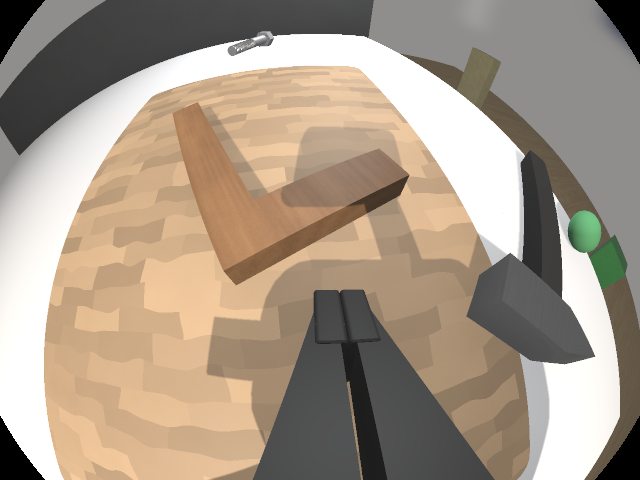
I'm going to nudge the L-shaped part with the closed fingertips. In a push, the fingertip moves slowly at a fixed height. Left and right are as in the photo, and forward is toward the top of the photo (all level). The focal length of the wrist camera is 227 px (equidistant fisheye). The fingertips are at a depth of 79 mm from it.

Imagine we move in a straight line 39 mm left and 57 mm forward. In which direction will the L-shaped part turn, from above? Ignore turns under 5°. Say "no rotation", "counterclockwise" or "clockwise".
no rotation
